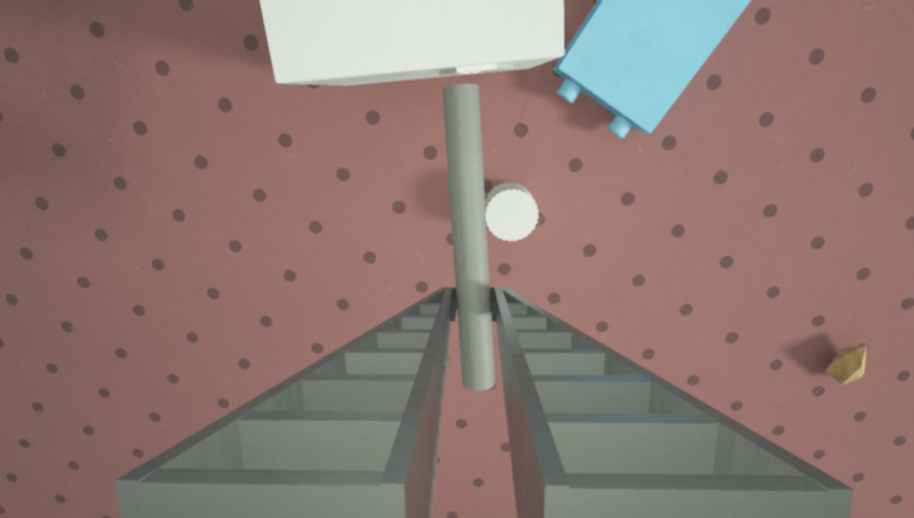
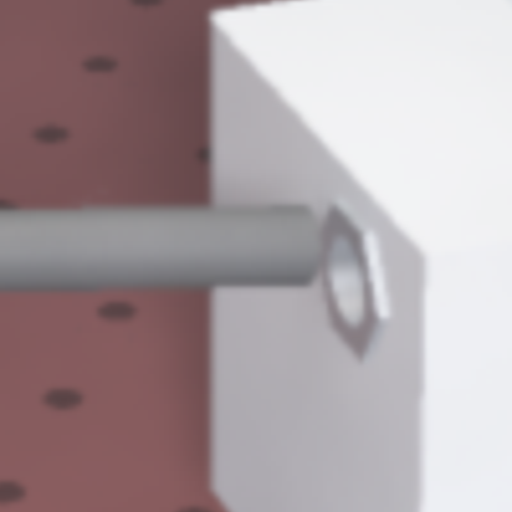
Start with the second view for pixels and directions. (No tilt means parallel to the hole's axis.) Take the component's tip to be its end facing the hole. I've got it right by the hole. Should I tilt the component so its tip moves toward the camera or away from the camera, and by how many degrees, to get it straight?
Tip toward the camera, 4°
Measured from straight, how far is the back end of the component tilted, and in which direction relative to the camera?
4°, toward the camera
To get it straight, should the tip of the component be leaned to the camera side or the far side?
Lean it 4° to the camera side.
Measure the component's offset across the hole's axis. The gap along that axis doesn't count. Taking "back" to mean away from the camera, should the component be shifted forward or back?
forward
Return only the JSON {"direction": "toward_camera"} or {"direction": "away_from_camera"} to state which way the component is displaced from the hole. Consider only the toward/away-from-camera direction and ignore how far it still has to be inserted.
{"direction": "away_from_camera"}
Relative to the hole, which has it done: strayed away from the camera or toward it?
away
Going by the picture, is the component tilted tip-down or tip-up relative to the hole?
tip-down
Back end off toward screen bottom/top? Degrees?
Toward screen top, 8°
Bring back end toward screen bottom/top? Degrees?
Toward screen bottom, 8°
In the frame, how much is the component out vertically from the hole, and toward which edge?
5.3 mm, toward the top edge
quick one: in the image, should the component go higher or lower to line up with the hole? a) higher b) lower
b
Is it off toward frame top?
Yes
